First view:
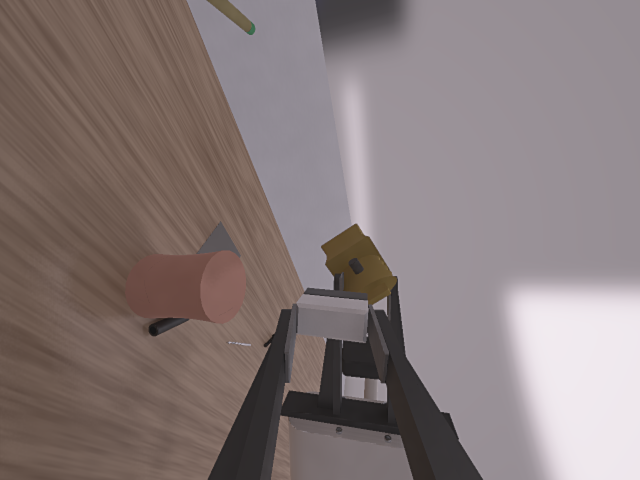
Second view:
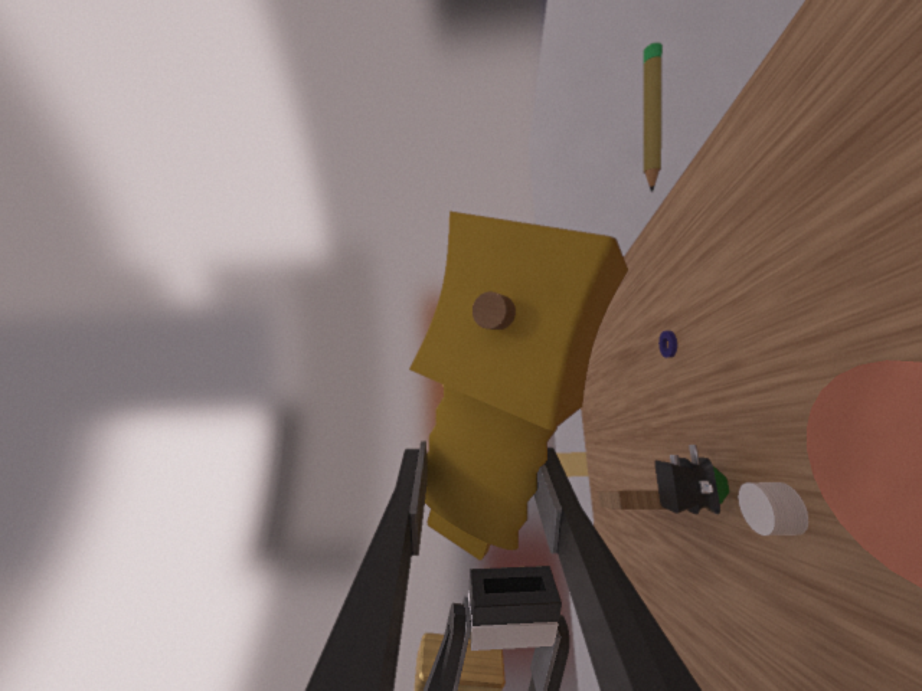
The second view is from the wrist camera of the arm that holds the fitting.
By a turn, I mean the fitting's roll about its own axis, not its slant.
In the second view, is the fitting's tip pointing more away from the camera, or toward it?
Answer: away
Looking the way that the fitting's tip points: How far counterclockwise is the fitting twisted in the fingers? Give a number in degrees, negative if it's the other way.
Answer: -30.6
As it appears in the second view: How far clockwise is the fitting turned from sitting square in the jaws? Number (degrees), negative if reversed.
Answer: 30.6
